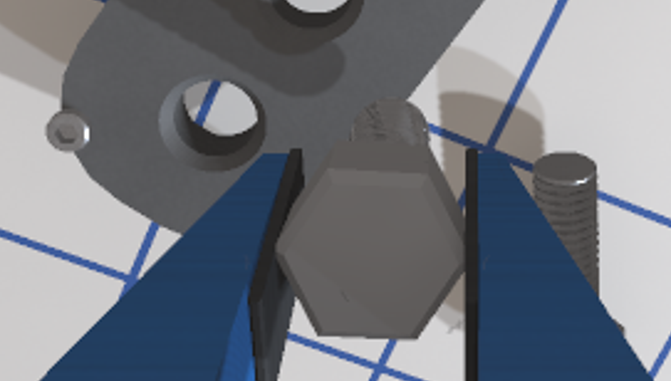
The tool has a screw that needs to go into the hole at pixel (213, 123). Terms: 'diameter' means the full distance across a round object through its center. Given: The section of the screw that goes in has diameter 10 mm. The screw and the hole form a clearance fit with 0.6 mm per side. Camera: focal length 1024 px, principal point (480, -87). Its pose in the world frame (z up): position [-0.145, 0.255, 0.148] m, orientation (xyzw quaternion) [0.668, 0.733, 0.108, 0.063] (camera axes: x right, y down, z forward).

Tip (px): (391, 133)
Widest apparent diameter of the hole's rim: 85 px
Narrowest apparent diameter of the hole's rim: 76 px
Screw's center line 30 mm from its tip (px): (377, 224)
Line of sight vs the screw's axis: 17 degrees
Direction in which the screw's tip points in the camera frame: [-0.04, -0.08, 1.00]
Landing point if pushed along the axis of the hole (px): (393, 108)
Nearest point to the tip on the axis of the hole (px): (200, 150)
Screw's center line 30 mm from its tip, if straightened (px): (381, 271)
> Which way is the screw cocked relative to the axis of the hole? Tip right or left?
Right
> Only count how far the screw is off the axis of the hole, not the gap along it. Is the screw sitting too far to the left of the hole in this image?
No
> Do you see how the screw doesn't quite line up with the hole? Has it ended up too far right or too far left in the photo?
It's ended up too far right.
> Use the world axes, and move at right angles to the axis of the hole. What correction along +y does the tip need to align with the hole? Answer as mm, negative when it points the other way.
-23.7
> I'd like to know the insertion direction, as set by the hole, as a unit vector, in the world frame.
[0.00, 0.00, -1.00]
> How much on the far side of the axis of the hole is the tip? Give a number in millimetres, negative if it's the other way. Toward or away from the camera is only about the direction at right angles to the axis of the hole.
-8.2
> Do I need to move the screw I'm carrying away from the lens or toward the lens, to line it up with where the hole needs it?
I need to move it away from the lens.
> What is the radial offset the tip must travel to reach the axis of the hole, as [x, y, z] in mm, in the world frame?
[4.1, -23.7, 0.0]
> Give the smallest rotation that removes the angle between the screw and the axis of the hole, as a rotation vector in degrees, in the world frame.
[-2, 9, 0]
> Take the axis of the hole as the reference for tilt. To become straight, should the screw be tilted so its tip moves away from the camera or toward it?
It should be tilted so its tip moves toward the camera.
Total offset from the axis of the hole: 24.0 mm
